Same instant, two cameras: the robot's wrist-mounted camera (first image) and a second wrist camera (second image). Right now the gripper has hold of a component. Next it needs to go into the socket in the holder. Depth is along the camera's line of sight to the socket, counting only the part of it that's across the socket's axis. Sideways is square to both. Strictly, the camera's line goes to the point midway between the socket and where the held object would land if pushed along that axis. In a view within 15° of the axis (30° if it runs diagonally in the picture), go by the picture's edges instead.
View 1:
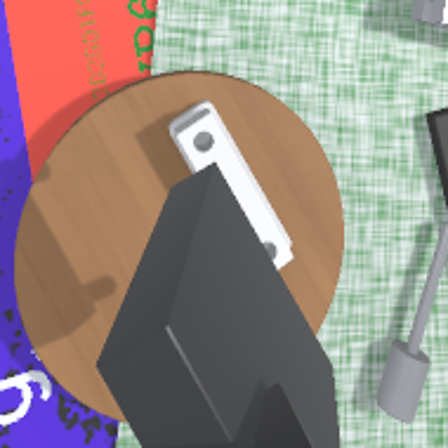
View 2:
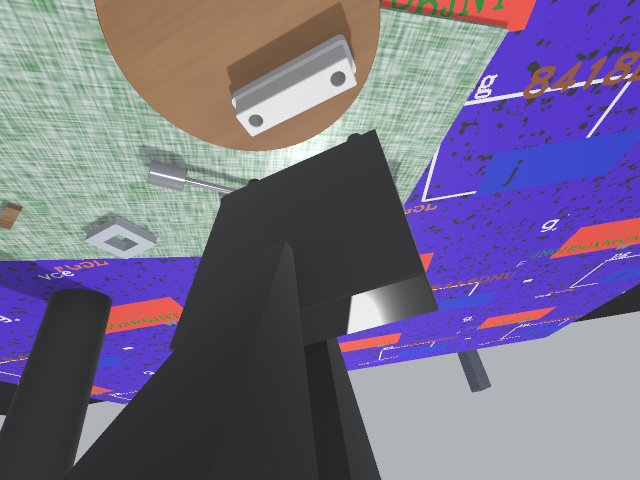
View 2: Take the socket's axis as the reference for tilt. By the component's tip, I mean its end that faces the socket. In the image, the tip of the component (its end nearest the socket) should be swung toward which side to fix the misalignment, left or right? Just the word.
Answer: left
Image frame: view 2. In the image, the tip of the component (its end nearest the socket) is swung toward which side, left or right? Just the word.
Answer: right
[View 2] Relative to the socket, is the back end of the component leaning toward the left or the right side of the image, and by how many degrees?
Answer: Toward the left side, 5.6 degrees
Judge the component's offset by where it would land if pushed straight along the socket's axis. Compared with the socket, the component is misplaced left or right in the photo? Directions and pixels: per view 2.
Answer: Left
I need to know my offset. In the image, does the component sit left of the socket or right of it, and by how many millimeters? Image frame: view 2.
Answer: Left of it, 1 mm
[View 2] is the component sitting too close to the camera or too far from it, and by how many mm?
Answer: too close to the camera, 1 mm
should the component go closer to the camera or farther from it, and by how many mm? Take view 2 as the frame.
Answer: farther from the camera, 1 mm
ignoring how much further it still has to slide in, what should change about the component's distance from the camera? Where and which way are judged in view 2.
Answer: make it farther
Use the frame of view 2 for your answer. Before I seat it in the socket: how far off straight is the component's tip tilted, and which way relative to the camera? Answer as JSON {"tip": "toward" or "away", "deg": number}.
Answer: {"tip": "away", "deg": 14.5}
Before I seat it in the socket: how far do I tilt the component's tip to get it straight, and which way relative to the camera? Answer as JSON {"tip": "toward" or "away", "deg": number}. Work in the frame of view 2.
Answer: {"tip": "toward", "deg": 14.5}
